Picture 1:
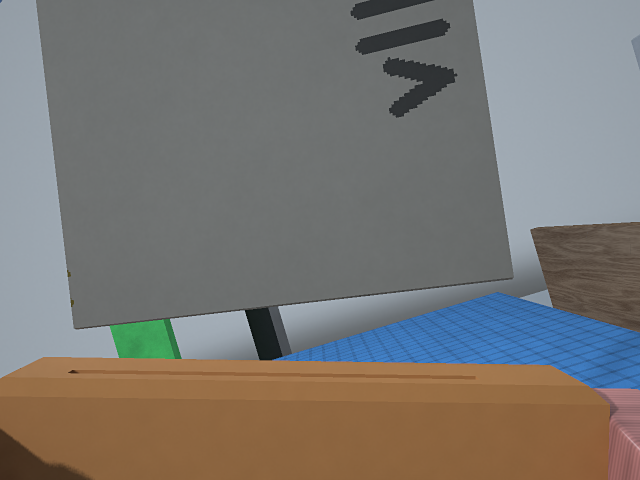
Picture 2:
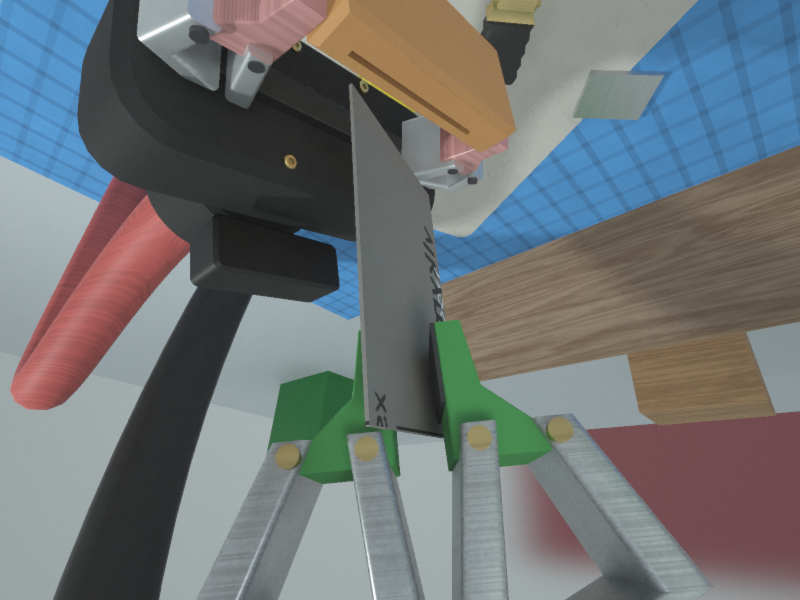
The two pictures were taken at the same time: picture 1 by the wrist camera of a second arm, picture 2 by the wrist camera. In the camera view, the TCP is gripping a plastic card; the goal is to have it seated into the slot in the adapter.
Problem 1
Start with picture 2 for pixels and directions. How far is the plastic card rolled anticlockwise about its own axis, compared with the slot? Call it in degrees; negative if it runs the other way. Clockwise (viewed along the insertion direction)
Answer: -19
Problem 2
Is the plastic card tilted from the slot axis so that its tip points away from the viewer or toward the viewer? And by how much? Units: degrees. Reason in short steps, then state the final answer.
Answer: If it were straight, the plastic card would be seen about 56° from end-on
It's seen about 47° from end-on
Its rear end leans 56 - 47 = 9° toward the viewer, so its tip points away from the viewer
=> away, 9°
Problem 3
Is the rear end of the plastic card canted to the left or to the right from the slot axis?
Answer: left
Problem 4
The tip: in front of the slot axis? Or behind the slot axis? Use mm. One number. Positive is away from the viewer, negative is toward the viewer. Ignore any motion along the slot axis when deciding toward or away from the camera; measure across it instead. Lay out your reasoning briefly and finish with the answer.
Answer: Picture 2: tip at (395, 148), slot at (418, 99)
Picture 1: tip at (269, 307), slot at (275, 374)
Let g be the gap along the axis, d the offset away from picture 2's camera, and s the offset to the right in picture 2
s ≈ -9.5 mm
In picture 2 it looks 12.0 mm out along the axis: 0.77 g + 0.63 d + 0.03 s = 12.0
In picture 1 it looks 7.6 mm out along the axis: 0.97 g - 0.15 d + 0.19 s = 7.6
Solving: g = 10.7 mm, d = 6.4 mm
=> 6.4
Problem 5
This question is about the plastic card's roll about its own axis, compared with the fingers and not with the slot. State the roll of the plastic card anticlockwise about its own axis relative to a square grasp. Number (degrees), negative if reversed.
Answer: 23
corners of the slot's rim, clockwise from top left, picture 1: (70, 373), (76, 369), (472, 375), (476, 379)
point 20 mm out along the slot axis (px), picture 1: (279, 226)
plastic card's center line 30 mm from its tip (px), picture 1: (236, 52)
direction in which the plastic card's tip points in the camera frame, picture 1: [0.13, 0.99, -0.04]
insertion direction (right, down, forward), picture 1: [-0.02, 1.00, 0.02]
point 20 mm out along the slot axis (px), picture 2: (429, 157)
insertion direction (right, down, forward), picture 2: [-0.14, -0.96, 0.25]
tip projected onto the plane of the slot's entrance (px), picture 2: (391, 120)
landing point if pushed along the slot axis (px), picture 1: (267, 399)
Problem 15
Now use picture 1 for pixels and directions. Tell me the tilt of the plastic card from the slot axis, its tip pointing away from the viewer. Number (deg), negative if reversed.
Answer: -4
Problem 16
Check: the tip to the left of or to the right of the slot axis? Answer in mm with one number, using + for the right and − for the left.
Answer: -0.9
